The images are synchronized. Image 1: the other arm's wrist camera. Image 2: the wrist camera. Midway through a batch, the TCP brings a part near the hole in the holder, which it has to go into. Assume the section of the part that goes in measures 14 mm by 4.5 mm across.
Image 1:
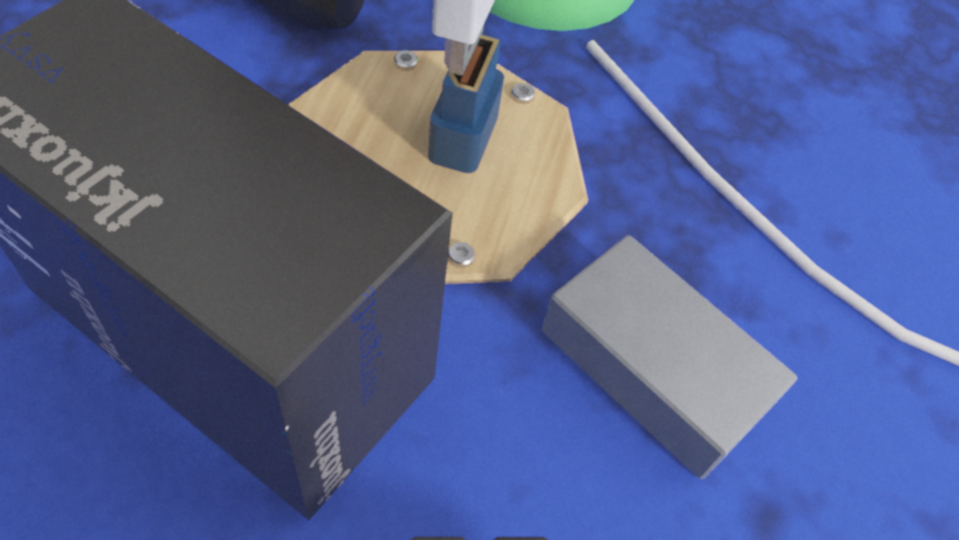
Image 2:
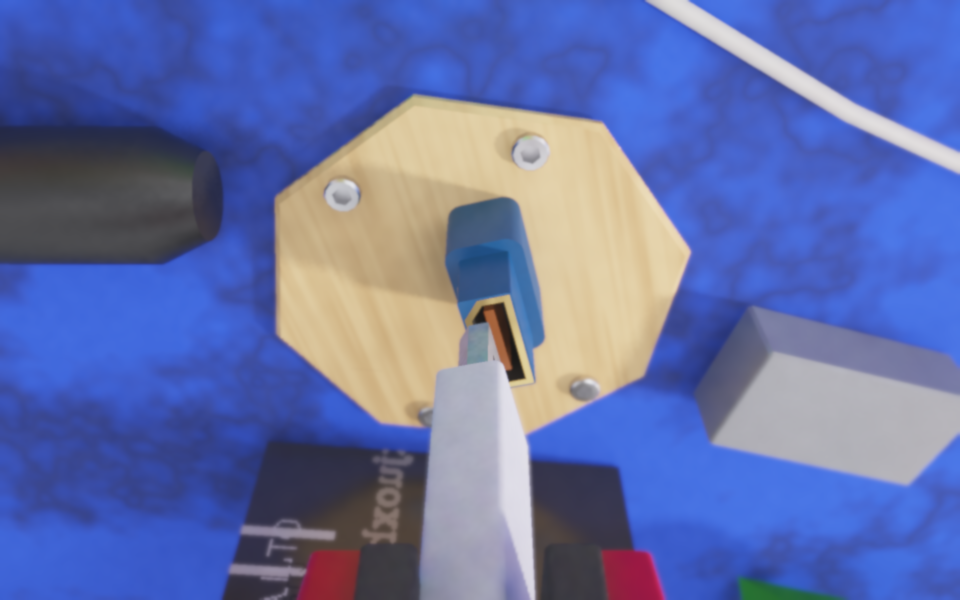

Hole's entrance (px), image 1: (472, 60)
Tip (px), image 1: (462, 50)
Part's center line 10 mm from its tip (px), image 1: (465, 10)
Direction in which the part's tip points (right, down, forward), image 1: [-0.08, 0.56, 0.82]
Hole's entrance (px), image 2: (498, 345)
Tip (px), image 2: (484, 362)
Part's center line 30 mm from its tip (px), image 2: (481, 551)
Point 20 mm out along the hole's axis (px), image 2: (501, 454)
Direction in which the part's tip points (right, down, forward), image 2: [0.01, -0.60, 0.80]
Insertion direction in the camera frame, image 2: [0.00, -0.60, 0.80]
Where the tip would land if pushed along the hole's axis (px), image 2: (484, 351)
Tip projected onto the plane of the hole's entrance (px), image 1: (461, 60)

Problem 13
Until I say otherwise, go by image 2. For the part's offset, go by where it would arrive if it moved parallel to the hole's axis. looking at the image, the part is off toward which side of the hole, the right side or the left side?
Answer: the left side

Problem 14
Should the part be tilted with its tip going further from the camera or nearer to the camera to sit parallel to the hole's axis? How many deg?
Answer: 0 deg
